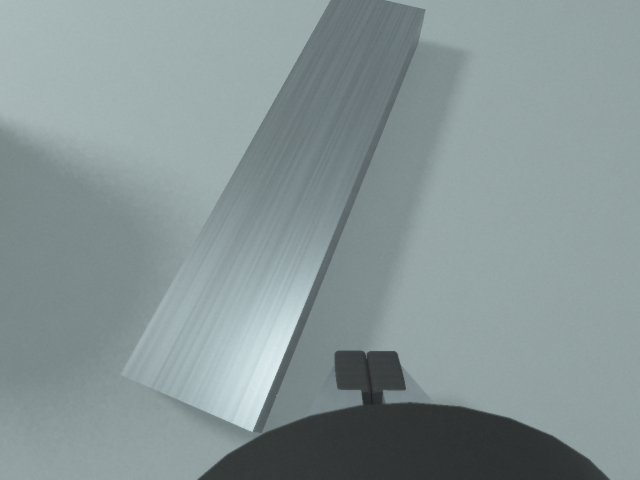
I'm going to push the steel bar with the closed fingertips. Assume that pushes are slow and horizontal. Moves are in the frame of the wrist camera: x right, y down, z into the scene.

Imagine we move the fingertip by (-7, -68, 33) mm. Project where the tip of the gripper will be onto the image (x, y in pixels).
(336, 153)

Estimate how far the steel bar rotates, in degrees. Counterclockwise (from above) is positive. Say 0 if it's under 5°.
0

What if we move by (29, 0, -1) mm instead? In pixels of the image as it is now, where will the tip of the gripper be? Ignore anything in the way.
(472, 374)

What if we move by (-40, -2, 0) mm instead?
(219, 366)
